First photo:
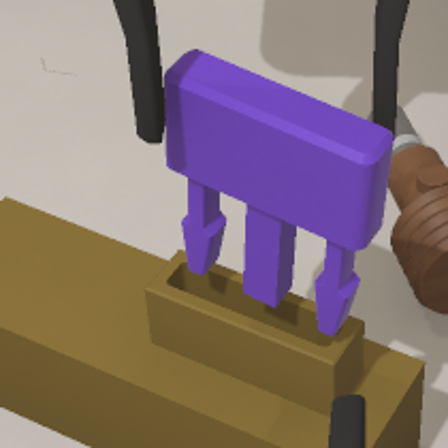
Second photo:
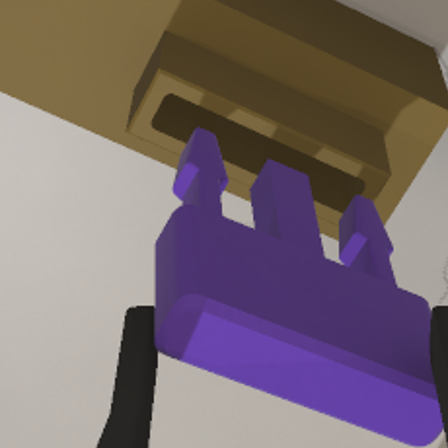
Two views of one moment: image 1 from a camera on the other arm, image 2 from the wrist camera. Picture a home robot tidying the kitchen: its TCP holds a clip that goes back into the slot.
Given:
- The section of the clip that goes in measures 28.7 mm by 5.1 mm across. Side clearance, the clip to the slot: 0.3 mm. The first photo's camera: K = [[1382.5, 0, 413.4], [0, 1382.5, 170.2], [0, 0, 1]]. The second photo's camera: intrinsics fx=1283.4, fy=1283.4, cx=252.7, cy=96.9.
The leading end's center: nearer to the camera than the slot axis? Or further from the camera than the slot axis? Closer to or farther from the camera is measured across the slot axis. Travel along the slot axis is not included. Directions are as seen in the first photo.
Nearer

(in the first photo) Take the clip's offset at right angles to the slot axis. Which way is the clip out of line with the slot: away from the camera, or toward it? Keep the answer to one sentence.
It is out of line toward the camera.

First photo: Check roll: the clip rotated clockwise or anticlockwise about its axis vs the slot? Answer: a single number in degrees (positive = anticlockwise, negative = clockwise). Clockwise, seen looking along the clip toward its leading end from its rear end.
-1

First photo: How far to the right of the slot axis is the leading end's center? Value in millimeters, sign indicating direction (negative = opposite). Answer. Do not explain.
2.2

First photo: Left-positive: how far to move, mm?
2.2 mm

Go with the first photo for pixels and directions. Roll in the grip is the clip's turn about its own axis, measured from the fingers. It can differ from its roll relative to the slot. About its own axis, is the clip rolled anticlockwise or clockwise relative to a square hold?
Clockwise

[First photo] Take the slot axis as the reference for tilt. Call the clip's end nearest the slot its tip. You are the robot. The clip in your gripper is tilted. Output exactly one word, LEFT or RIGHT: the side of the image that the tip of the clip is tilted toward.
LEFT

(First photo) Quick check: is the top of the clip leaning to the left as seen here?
No.

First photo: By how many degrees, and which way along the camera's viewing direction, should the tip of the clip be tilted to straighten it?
2° toward the camera
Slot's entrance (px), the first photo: [253, 303]
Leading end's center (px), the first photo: [267, 291]
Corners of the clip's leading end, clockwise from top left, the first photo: [204, 248], [349, 315], [333, 337], [187, 269]
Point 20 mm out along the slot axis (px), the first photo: [248, 210]
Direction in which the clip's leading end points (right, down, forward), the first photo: [-0.11, 0.72, 0.69]
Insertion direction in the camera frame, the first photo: [-0.04, 0.74, 0.67]
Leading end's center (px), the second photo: [278, 180]
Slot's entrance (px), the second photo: [259, 154]
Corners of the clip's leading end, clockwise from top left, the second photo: [196, 126], [375, 201], [355, 231], [178, 158]
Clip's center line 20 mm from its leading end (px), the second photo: [293, 270]
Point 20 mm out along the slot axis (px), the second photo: [260, 235]
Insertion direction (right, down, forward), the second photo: [0.00, -0.43, 0.90]
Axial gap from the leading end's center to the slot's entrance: 4.2 mm
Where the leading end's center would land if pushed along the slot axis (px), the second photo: [277, 164]
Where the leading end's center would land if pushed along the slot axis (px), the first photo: [268, 310]

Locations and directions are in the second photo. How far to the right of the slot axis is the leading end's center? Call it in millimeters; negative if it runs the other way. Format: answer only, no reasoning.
2.3

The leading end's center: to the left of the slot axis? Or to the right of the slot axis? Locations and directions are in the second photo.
Right
